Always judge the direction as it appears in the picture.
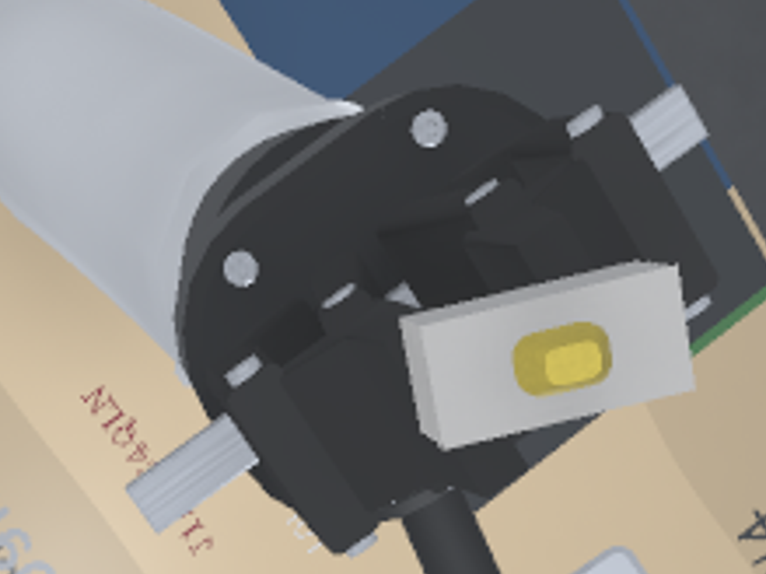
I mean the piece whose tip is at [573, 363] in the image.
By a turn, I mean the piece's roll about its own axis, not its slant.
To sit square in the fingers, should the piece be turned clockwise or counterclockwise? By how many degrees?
22 degrees counterclockwise

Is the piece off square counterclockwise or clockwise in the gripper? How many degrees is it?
22 degrees clockwise
